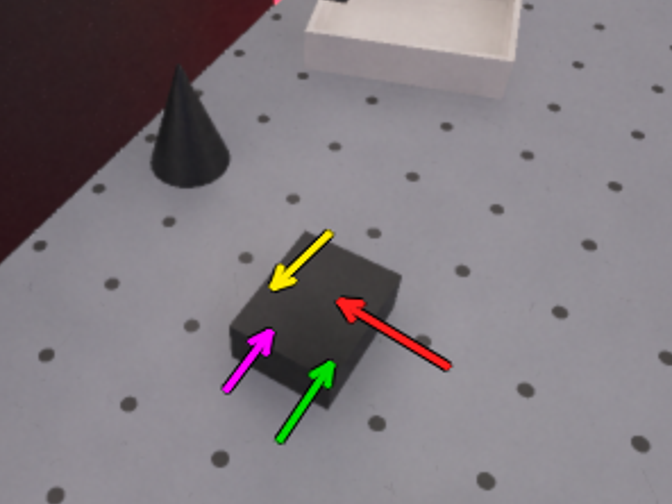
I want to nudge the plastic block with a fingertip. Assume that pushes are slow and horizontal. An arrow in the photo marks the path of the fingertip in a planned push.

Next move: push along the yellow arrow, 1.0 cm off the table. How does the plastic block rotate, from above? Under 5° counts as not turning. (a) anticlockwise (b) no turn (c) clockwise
a
